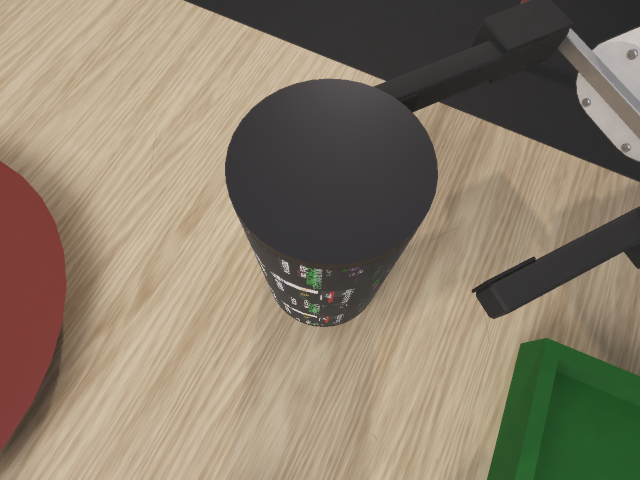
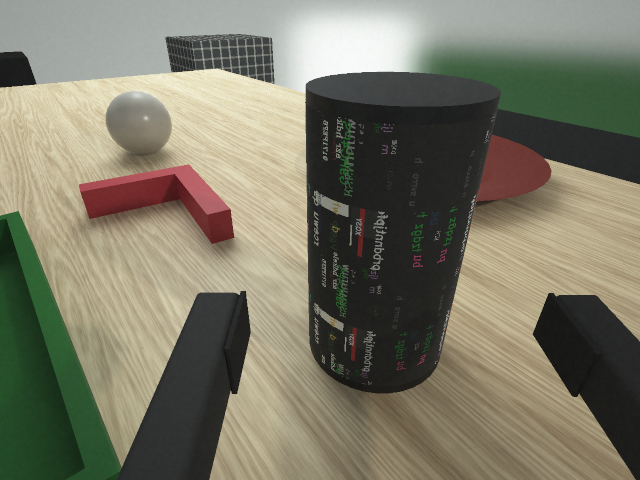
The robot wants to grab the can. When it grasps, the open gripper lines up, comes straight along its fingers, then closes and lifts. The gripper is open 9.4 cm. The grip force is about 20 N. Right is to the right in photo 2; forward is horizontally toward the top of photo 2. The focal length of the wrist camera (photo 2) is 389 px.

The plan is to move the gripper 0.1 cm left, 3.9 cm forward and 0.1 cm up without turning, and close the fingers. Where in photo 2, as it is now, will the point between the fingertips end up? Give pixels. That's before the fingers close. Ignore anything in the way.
(376, 245)

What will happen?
It's held firmly, and lifts cleanly.
